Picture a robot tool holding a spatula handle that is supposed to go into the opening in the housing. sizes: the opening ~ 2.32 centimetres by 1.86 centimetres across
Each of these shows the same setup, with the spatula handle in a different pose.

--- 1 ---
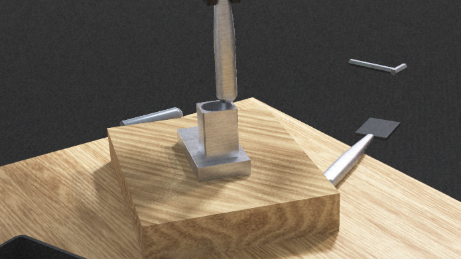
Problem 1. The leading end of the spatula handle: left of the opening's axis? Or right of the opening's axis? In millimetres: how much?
8.2 mm right

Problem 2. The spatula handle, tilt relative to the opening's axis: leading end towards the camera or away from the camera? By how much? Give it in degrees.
0°
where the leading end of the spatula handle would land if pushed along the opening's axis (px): [227, 104]
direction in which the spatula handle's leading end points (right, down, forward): [0.03, 0.90, 0.44]

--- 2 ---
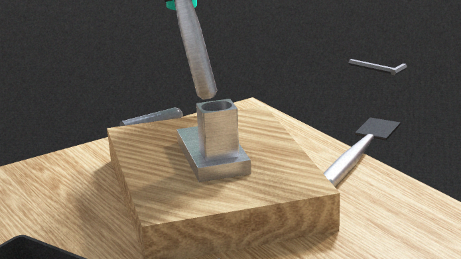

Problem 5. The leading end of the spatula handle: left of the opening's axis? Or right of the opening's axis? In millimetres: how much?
5.6 mm left

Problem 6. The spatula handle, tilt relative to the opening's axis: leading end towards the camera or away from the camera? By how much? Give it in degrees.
13° towards
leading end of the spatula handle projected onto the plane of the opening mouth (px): [209, 107]
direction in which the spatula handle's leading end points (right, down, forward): [0.24, 0.94, 0.24]

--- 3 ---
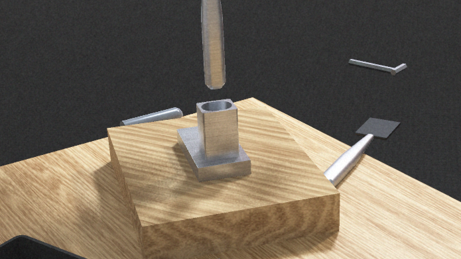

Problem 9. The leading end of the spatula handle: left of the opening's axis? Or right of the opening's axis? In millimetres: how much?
0.0 mm

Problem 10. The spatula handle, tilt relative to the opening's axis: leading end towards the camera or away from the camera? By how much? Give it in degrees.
0°
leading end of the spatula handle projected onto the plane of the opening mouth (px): [216, 106]
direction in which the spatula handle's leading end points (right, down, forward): [0.03, 0.90, 0.44]

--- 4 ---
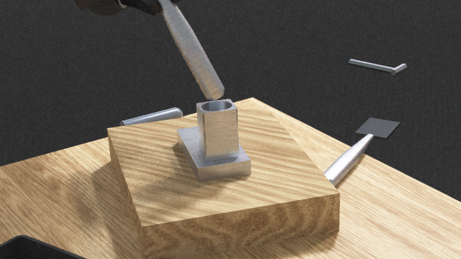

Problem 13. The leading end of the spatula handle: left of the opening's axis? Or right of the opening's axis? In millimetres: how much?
1.3 mm right

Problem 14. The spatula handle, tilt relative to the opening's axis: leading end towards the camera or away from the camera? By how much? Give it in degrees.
9° towards
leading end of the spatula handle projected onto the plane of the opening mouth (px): [218, 107]
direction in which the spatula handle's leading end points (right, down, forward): [0.46, 0.84, 0.28]

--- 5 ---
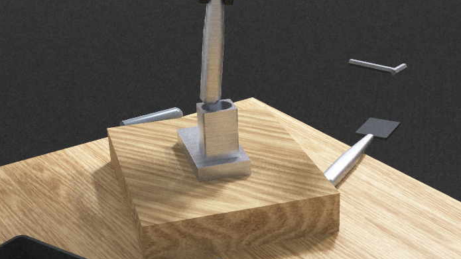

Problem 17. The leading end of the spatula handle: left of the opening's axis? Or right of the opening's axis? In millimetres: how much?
4.7 mm left

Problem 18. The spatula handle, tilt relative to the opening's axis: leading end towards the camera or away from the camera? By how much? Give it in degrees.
2° towards
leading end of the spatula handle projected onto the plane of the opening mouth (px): [210, 107]
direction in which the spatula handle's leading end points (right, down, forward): [-0.07, 0.91, 0.40]

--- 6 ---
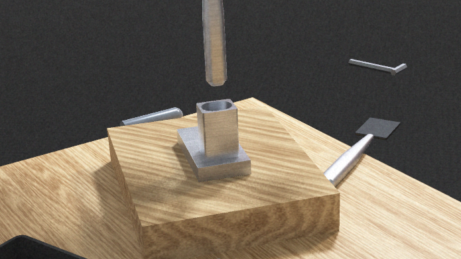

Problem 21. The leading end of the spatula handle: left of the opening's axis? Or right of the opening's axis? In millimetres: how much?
1.0 mm right

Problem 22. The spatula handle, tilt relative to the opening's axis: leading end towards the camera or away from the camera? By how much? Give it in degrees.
0°
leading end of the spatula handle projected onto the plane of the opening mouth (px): [218, 107]
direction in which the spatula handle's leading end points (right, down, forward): [0.03, 0.90, 0.44]

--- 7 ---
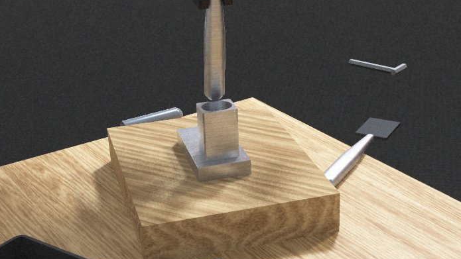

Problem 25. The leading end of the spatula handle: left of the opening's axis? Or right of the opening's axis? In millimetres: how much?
1.1 mm left

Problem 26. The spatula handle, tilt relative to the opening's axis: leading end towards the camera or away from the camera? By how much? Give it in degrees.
7° away
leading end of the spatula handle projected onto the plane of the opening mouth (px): [214, 99]
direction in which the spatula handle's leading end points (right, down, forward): [-0.03, 0.84, 0.54]

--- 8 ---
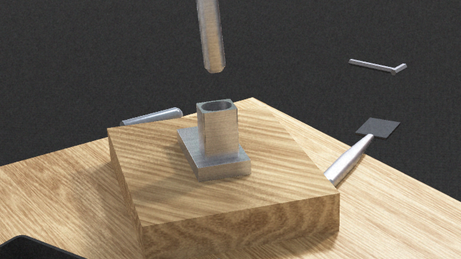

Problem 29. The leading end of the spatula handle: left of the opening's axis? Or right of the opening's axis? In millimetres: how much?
0.7 mm right

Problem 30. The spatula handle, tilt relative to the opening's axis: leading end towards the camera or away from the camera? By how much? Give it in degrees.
1° towards
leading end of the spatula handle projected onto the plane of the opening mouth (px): [217, 107]
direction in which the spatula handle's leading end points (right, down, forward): [0.09, 0.90, 0.42]
